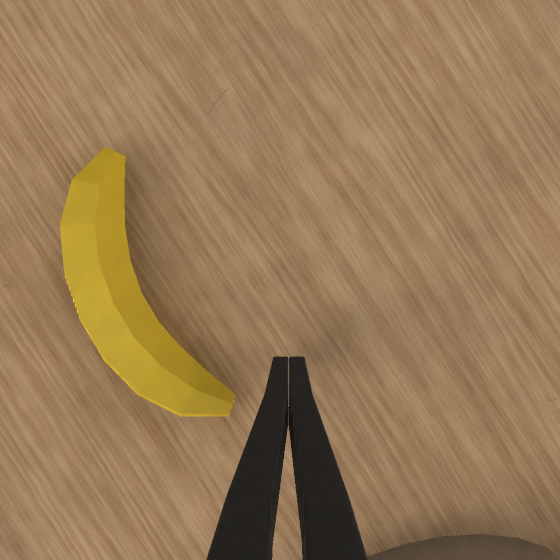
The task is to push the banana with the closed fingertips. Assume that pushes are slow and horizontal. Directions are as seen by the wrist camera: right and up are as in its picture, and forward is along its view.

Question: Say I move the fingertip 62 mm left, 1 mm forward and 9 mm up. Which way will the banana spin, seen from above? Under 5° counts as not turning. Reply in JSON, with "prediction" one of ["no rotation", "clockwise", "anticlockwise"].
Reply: {"prediction": "clockwise"}
